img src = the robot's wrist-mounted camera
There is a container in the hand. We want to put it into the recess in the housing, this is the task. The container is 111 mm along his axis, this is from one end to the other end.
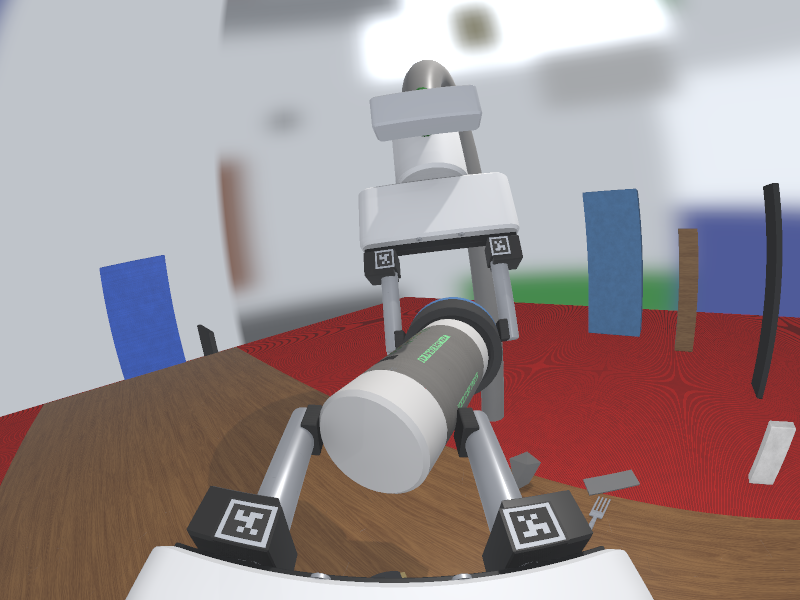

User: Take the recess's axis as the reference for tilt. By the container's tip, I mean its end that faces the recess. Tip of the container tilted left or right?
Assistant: Right

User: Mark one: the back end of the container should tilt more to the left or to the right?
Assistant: right

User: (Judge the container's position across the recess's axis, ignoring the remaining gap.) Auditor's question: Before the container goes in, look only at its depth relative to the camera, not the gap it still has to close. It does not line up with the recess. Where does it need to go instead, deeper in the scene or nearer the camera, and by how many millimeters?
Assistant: Deeper in the scene, 5.1 mm
